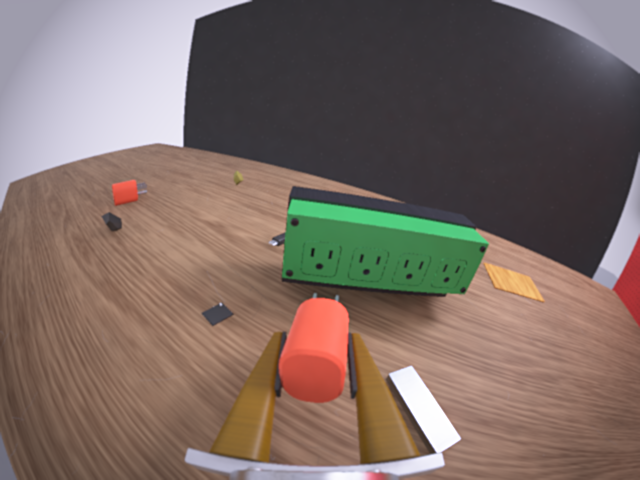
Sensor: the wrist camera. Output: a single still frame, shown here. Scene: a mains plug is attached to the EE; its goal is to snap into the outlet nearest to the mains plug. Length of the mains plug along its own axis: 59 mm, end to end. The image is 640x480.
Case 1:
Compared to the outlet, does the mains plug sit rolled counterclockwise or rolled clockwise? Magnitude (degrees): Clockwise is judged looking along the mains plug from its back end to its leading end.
Counterclockwise, 7°

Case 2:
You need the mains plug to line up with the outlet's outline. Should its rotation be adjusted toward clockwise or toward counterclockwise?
It should be adjusted toward clockwise.

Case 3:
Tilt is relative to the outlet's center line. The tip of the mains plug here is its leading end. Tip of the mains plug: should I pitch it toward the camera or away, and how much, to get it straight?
Toward, 10°

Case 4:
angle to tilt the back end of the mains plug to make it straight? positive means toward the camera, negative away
-10°

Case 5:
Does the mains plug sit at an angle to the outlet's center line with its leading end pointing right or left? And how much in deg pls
Right, 6°

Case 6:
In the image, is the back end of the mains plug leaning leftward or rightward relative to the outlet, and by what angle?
Leftward, 6°

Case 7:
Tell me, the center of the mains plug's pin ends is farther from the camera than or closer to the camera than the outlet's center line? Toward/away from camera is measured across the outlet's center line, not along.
Farther

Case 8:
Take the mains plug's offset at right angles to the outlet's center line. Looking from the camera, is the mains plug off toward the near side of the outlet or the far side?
Far side
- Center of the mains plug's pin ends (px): (325, 306)
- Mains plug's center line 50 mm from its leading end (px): (314, 366)
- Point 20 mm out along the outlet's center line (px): (320, 276)
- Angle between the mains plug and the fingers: 12°
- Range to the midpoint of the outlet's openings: 18.3 cm
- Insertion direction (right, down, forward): [0.00, -0.47, 0.88]
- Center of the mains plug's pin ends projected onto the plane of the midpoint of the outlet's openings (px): (324, 266)
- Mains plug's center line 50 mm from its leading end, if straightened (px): (327, 378)
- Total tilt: 12°
